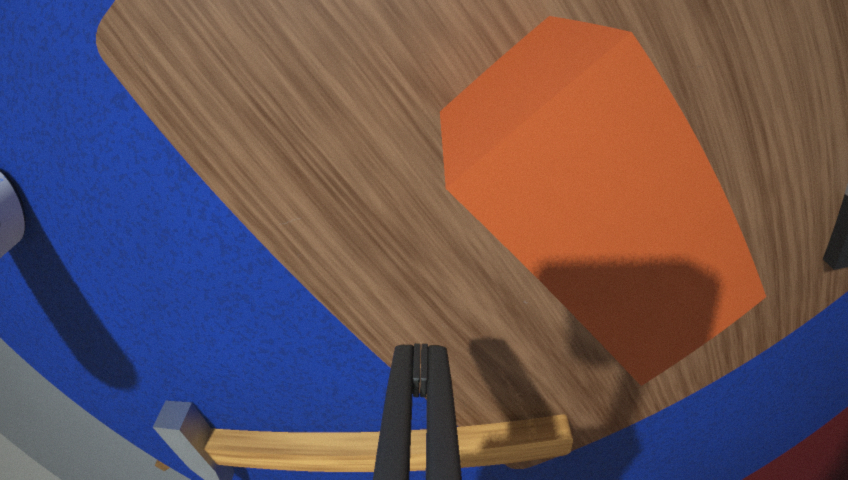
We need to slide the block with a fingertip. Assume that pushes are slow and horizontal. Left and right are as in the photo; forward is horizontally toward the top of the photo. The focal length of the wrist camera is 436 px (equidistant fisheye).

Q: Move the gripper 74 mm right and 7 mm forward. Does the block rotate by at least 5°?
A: Yes.
